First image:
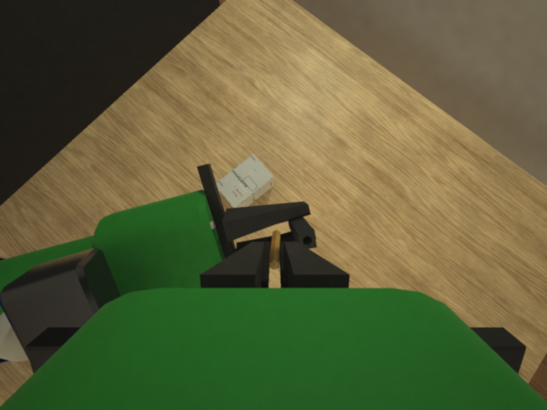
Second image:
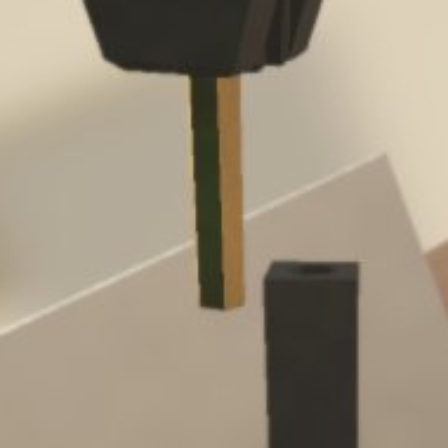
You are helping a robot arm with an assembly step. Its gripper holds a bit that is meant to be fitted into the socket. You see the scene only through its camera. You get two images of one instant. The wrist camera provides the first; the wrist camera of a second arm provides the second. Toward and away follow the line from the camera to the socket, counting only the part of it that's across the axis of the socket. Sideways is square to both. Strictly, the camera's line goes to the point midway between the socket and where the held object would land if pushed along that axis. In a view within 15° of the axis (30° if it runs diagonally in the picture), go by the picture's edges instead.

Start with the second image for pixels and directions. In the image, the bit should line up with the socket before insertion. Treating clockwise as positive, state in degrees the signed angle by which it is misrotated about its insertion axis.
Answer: +12°
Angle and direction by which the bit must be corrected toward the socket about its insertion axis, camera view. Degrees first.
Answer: 12° counterclockwise
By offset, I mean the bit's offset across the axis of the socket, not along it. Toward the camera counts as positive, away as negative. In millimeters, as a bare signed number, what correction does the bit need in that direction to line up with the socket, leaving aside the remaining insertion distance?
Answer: -13
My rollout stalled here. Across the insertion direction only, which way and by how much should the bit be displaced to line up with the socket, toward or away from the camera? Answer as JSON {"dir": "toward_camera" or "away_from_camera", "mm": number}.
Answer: {"dir": "away_from_camera", "mm": 13}
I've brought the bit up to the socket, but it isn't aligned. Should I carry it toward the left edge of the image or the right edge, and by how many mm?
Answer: The right edge, 8 mm
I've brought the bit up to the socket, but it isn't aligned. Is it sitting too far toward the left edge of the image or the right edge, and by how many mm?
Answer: The left edge, 8 mm
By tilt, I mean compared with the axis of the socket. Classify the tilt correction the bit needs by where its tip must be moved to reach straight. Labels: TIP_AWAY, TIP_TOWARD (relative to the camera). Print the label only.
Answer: TIP_TOWARD
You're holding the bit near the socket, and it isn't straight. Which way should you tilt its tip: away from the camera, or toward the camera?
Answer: toward
